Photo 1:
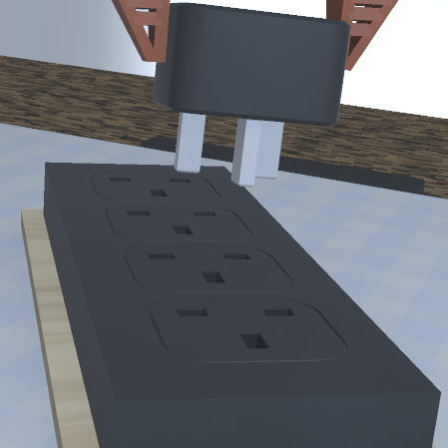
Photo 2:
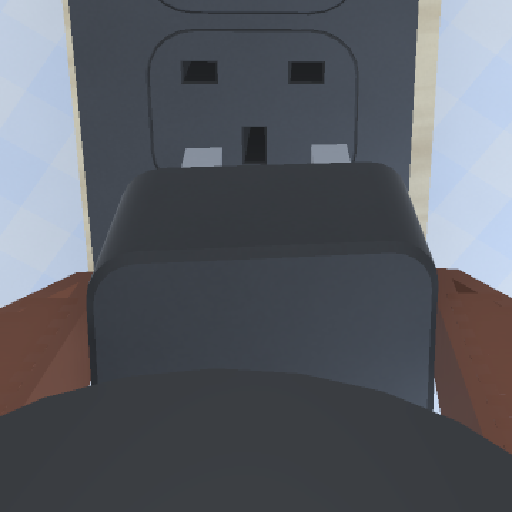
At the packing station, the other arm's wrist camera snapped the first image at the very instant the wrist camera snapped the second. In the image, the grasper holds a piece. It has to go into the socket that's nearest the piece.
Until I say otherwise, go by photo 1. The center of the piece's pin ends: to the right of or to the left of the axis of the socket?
right
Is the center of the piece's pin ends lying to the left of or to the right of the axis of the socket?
right
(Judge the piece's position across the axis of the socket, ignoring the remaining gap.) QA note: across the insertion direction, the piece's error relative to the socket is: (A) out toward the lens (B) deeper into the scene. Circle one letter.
A
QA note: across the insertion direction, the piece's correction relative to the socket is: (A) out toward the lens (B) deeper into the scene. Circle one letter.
B
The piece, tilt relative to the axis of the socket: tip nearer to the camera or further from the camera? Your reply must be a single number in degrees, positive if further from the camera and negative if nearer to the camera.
-7.0
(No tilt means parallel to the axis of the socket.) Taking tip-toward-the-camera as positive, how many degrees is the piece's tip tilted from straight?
7.0 degrees
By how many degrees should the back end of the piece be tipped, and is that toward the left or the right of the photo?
1.6°, toward the left.
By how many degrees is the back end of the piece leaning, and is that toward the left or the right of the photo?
1.6°, toward the right.
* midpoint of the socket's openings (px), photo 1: [206, 267]
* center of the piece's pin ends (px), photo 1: [234, 180]
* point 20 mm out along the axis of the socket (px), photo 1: [212, 197]
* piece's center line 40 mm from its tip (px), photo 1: [252, 26]
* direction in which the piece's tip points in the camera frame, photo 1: [-0.11, 0.97, 0.20]
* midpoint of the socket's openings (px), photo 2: [253, 113]
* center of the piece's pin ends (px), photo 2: [267, 204]
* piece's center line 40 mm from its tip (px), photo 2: [267, 347]
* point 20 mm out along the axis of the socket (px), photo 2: [245, 163]
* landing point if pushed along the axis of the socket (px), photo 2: [274, 133]
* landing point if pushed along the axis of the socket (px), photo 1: [225, 273]
